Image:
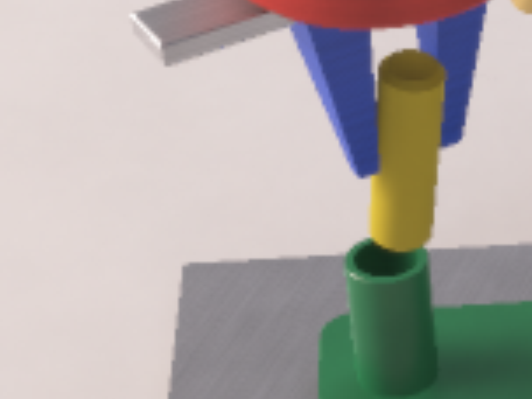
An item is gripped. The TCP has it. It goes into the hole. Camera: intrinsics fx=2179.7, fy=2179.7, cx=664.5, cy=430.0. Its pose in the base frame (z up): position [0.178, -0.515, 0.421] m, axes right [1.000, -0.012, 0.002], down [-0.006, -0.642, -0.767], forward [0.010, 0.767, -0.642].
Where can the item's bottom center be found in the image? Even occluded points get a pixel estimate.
(400,235)

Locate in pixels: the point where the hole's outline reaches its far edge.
(384,239)

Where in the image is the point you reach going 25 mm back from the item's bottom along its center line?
(405,163)

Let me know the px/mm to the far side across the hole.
2.1

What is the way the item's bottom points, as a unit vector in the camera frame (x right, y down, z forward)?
[-0.14, 0.69, 0.71]

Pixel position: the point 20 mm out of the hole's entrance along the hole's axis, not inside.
(380,197)

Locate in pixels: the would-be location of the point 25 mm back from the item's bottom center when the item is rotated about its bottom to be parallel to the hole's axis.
(393,156)

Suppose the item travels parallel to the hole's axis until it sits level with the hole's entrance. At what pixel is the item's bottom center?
(404,277)

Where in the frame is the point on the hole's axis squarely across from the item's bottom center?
(382,216)

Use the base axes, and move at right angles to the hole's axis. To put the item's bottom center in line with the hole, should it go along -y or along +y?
+y

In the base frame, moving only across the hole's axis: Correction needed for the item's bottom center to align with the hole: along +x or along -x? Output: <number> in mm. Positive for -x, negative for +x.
5.7

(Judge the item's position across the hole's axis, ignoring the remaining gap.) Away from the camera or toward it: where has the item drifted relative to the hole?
Toward it

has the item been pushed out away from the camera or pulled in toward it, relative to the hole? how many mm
pulled in toward the camera, 9.9 mm

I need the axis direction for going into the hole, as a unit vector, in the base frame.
[0.00, 0.00, -1.00]

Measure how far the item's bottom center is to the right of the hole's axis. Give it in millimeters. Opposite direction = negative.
4.3

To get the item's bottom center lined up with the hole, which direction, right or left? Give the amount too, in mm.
4.3 mm left

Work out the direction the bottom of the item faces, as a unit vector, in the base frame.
[-0.14, 0.10, -0.99]

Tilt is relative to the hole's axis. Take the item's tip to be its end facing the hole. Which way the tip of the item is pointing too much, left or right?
It points too much to the left.

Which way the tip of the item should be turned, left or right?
It should be turned to the right.

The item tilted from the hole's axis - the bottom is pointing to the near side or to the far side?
Far side

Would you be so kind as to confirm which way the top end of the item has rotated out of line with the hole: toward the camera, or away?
Toward
